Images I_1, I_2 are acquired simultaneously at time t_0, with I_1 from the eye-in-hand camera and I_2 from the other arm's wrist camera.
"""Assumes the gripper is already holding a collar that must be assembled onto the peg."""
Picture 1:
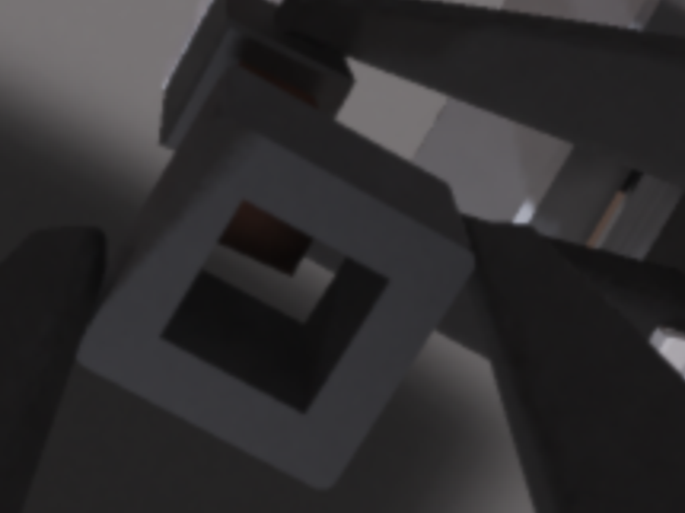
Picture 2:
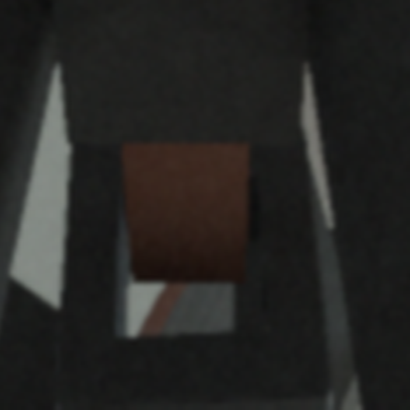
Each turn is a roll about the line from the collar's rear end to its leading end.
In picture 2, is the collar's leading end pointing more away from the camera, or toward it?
Toward
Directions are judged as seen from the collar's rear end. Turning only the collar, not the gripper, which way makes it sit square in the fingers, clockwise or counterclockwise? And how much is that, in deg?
31° counterclockwise
